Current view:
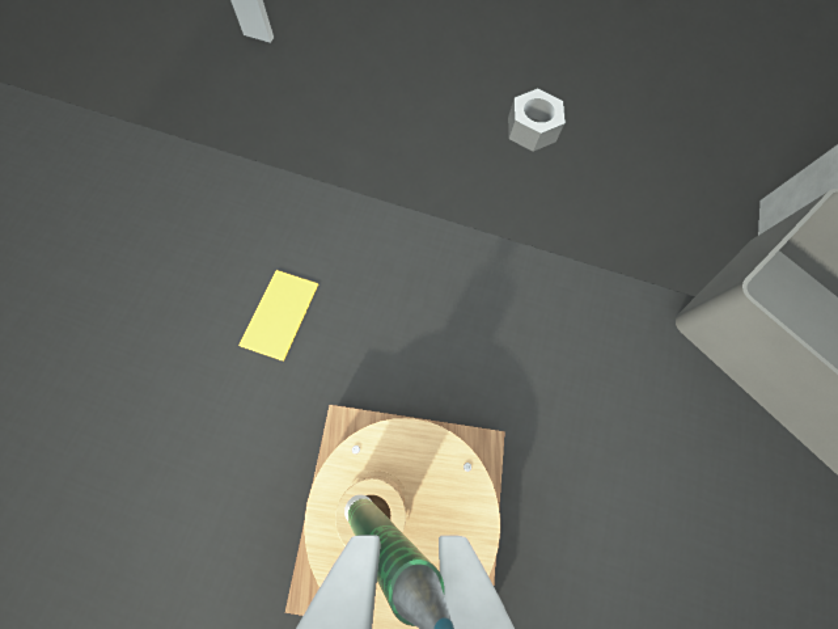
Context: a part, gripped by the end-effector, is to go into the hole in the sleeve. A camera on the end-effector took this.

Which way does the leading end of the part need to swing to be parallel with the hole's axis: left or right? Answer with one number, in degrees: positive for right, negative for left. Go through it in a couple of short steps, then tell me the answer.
Leading end at [358, 509]
50 mm back along its center line: [380, 540]
If it were straight, that would be at [341, 529]
The difference has a component of 38.8 px right
At about 3.51 px/mm, that's 38.8 / 3.51 = 11.1 mm
Its back end leans asin(11.1 / 50) = 13° that way, so its leading end points left
Final answer: 13
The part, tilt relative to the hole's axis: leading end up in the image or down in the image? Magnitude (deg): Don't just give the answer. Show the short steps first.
Leading end at [358, 509]
50 mm back along its center line: [380, 540]
If it were straight, that would be at [341, 529]
The difference has a component of 12.3 px down in the image
At about 3.94 px/mm, that's 12.3 / 3.94 = 3.1 mm
Its back end leans asin(3.1 / 50) = 4° that way, so its leading end points up in the image
Final answer: 4° up
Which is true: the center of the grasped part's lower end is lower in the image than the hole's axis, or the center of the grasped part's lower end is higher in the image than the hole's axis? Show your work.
Leading end at [358, 509], hole at [370, 516]
Gap along the axis ≈ 8.8 mm
Pushed straight in, it lands at [360, 507]
Its miss has a component of 9.6 px up in the image
Scale that way ≈ 2.66 px/mm
Offset = 9.6 / 2.66 = 3.6 mm
Final answer: Higher
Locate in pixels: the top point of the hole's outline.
[371, 494]
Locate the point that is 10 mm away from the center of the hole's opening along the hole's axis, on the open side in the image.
[368, 520]
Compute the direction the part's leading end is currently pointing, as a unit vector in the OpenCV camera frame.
[-0.25, 0.27, 0.93]
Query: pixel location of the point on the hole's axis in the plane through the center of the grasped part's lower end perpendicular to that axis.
[369, 519]
